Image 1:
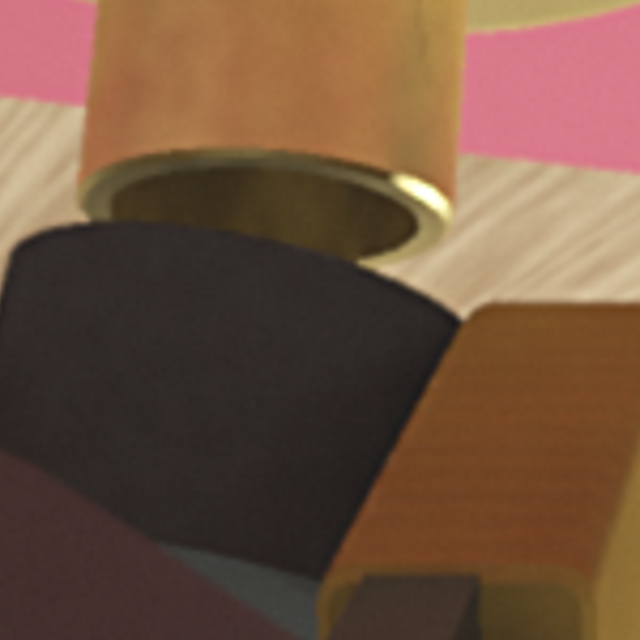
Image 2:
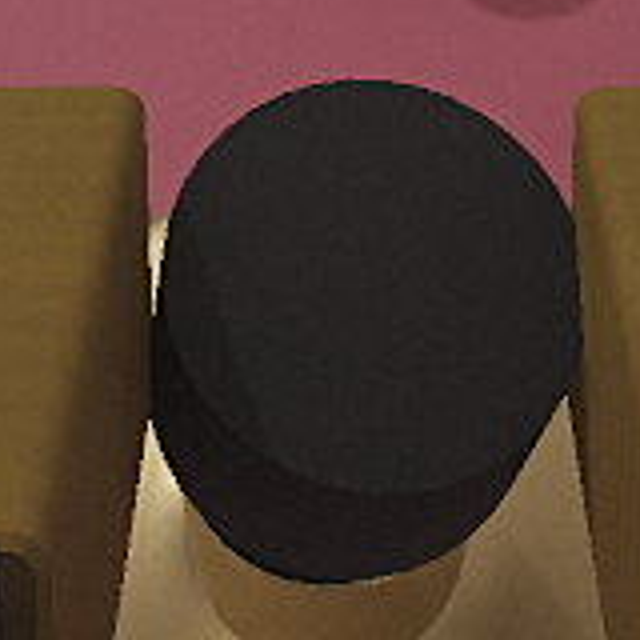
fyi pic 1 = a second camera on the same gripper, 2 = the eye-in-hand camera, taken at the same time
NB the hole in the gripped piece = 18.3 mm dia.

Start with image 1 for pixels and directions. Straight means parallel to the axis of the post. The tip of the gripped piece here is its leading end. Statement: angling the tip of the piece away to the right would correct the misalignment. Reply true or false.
false
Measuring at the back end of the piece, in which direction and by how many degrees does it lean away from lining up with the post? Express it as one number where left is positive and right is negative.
+8°
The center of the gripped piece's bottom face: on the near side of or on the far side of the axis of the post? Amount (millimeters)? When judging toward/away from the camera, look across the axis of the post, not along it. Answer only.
Far side, 2 mm
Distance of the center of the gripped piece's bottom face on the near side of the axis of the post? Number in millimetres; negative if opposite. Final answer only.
-2
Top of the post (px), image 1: (265, 218)
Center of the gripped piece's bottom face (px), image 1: (247, 302)
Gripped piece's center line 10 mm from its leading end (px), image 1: (199, 506)
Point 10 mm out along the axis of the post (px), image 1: (247, 423)
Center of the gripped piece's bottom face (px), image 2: (341, 376)
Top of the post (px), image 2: (326, 431)
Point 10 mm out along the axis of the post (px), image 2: (323, 363)
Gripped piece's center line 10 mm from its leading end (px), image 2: (366, 305)
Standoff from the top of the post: 4 mm
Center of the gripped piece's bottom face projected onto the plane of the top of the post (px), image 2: (342, 399)
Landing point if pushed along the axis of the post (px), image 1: (254, 231)
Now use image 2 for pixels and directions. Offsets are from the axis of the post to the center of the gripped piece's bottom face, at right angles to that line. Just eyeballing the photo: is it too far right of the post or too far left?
It's too far right.
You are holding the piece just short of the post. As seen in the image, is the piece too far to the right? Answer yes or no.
Yes
